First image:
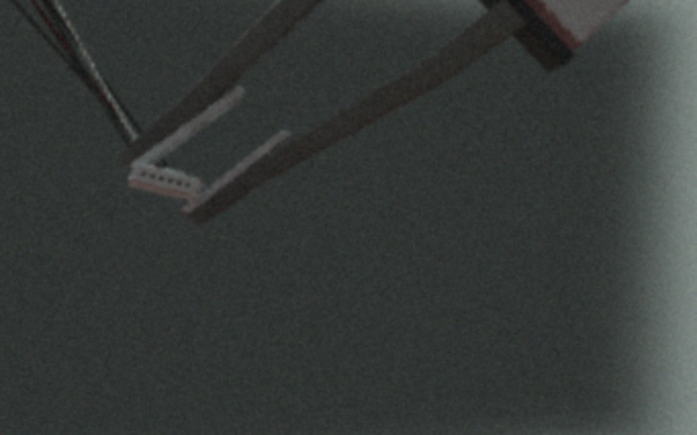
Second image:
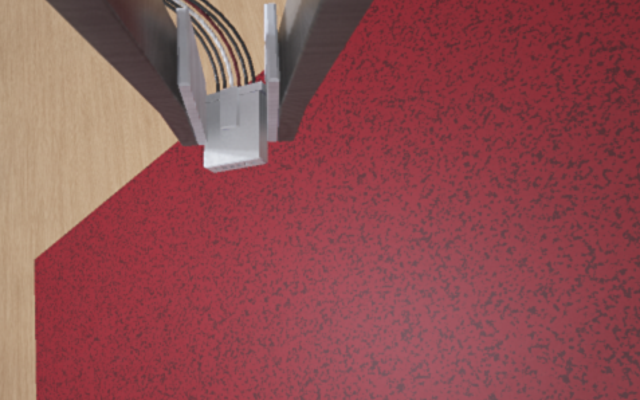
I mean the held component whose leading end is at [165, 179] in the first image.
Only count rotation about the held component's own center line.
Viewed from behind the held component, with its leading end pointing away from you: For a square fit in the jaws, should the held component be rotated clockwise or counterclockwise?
Counterclockwise
